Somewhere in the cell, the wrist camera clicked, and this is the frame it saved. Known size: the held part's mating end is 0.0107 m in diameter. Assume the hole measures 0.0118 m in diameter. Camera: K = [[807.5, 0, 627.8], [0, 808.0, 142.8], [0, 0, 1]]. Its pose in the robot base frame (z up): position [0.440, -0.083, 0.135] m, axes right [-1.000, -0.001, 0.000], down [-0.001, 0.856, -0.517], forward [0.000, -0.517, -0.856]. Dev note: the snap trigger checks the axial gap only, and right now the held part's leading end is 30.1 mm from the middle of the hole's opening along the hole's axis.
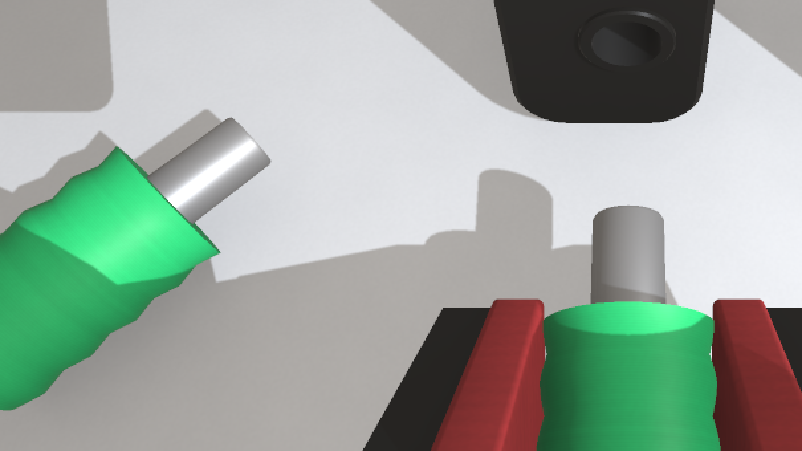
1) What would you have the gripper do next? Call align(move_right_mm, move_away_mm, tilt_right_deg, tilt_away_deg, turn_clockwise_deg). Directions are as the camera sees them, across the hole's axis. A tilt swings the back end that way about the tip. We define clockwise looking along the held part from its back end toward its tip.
align(-0.2, -3.3, 0, -3, 0)
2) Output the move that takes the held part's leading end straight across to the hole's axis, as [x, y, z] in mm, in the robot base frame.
[0.2, 0.0, 3.3]
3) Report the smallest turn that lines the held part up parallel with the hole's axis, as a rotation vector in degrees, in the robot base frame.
[3, 0, 0]
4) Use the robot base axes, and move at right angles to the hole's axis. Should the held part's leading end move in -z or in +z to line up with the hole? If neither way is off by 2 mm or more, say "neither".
+z
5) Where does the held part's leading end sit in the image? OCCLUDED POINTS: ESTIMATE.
[628, 218]
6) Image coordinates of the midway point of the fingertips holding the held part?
[628, 374]
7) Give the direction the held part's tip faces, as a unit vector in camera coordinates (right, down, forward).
[0.00, -0.88, 0.47]
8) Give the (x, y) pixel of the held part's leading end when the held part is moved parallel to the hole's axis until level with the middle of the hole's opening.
[628, 57]
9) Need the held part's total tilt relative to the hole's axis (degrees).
3.2 degrees
